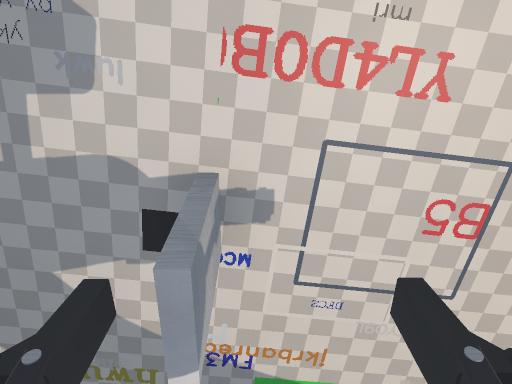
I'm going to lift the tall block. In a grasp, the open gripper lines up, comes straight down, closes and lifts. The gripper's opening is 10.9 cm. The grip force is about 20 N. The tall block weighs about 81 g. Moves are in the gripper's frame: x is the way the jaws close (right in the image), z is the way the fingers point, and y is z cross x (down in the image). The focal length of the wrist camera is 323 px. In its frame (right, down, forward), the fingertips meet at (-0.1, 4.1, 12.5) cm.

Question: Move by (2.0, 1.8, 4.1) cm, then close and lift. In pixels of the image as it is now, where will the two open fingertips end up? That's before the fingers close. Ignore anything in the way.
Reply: (187, 270) and (393, 269)

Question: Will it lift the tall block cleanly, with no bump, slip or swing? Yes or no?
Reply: No

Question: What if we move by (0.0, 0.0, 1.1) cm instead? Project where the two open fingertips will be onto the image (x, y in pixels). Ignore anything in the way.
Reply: (124, 278) and (382, 277)
